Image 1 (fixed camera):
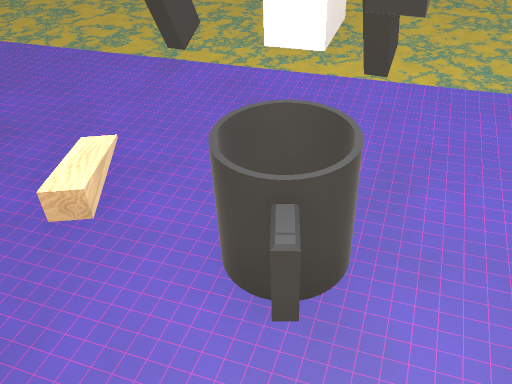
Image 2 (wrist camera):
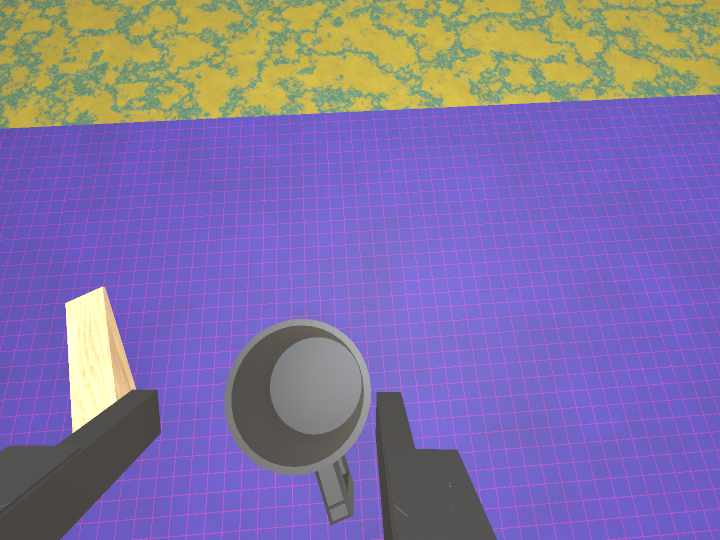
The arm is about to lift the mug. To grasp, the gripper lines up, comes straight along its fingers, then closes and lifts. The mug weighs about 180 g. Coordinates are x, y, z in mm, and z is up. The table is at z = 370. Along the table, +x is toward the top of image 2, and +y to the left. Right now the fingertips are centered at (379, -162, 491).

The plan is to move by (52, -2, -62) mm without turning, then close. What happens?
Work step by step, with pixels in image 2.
Open fingertips: (240, 302) and (371, 303)
Their height above the table: 59 mm
Way in: clear.
The fingers overlap it by 24 mm from their tips.
They meet a corner or a slope.
That's too steep for friction to hold.
Answer: It slips out as the fingers close.

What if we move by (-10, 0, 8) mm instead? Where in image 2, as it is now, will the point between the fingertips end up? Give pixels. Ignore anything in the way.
(259, 448)

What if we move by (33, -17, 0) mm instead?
(317, 320)
